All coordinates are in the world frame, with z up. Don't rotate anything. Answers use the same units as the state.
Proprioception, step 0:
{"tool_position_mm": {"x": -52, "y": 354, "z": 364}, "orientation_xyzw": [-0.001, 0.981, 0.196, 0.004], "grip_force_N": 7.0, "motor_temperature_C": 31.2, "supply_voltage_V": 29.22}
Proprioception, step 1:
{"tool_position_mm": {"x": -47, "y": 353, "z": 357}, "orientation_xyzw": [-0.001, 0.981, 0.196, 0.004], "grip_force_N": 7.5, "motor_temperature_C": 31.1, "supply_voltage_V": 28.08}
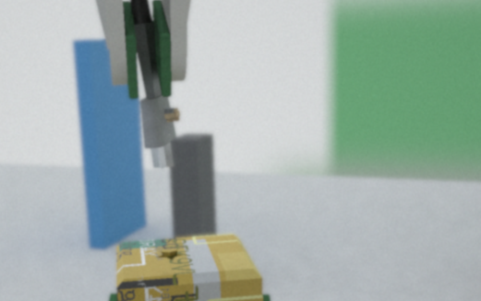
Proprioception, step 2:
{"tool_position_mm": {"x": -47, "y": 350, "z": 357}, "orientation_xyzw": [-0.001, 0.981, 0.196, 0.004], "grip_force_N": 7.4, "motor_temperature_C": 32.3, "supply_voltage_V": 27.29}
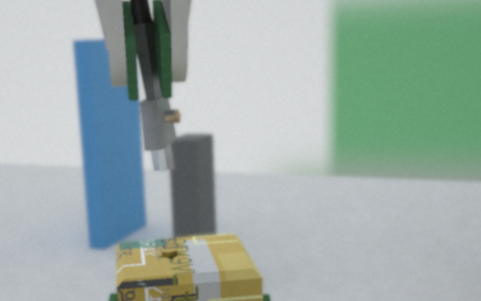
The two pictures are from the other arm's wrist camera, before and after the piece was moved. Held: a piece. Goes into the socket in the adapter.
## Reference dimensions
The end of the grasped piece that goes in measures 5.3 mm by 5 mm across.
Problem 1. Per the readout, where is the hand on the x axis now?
-47 mm

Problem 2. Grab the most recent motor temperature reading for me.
32.3 C

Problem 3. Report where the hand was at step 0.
{"x": -52, "y": 354, "z": 364}
